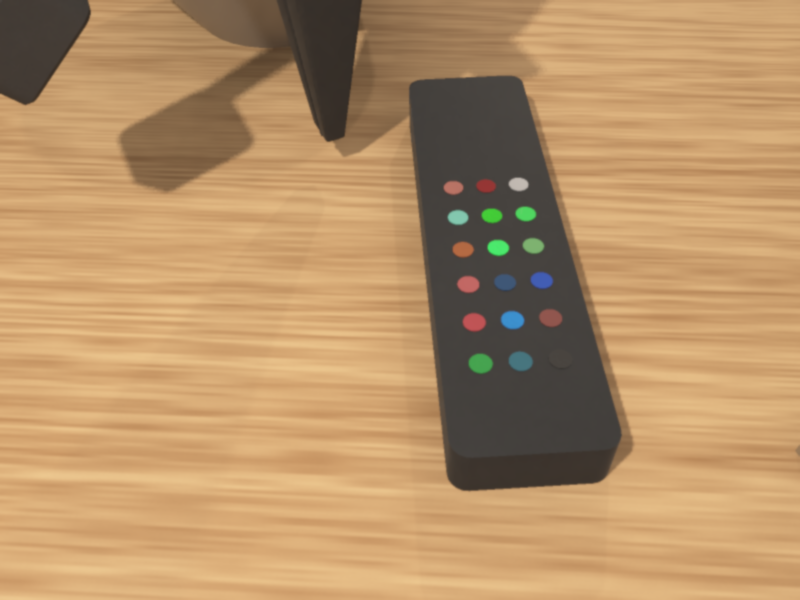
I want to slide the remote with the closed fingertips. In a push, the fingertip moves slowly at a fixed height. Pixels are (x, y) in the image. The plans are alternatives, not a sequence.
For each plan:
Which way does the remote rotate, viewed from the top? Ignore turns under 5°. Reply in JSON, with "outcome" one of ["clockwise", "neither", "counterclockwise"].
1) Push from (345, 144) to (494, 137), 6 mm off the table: {"outcome": "clockwise"}
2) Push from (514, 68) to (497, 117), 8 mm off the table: {"outcome": "neither"}
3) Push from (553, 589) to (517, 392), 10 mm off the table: {"outcome": "neither"}
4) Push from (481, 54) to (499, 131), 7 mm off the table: {"outcome": "neither"}
